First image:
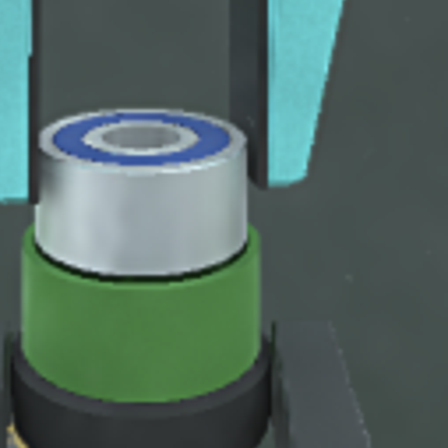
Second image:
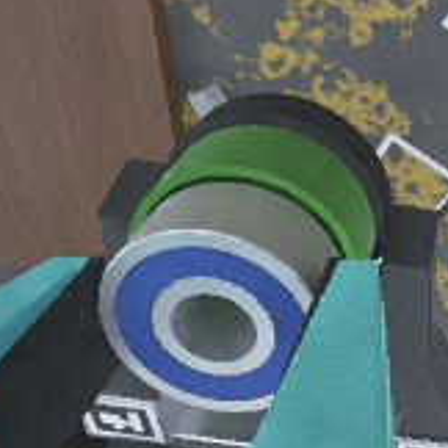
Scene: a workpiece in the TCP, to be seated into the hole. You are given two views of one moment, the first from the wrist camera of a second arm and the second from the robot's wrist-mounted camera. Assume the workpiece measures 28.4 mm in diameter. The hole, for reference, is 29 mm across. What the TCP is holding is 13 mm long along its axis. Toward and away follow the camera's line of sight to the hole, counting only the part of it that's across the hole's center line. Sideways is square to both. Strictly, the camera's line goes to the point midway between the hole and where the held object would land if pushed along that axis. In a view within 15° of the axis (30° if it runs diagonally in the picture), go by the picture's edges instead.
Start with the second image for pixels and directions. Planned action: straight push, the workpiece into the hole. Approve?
Yes. It's lined up and straight, so push it straight in.
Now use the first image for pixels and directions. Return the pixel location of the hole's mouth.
(141,236)
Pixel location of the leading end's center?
(141,230)
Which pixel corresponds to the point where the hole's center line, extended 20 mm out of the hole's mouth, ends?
(141,89)
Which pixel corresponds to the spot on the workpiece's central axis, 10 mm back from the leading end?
(141,156)
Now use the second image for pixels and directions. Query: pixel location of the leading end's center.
(243,274)
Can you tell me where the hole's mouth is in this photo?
(245,269)
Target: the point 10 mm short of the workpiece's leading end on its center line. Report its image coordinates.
(220,316)
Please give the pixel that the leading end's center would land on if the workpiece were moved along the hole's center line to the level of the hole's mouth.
(245,270)
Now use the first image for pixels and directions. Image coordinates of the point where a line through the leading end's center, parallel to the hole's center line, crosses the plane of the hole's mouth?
(141,237)
